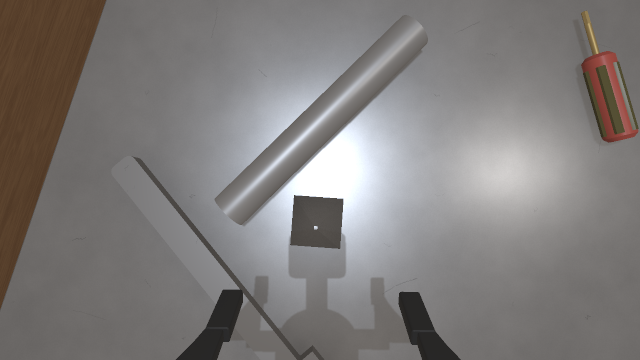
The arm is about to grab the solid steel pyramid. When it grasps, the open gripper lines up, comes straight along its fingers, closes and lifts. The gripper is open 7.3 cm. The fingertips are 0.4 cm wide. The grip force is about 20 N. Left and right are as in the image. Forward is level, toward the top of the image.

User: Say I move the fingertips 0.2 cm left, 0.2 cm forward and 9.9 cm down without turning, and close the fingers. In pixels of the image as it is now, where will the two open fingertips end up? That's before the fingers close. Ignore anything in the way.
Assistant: (268, 258) and (368, 260)

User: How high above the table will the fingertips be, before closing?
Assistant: 1.3 cm

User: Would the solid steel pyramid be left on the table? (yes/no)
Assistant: yes
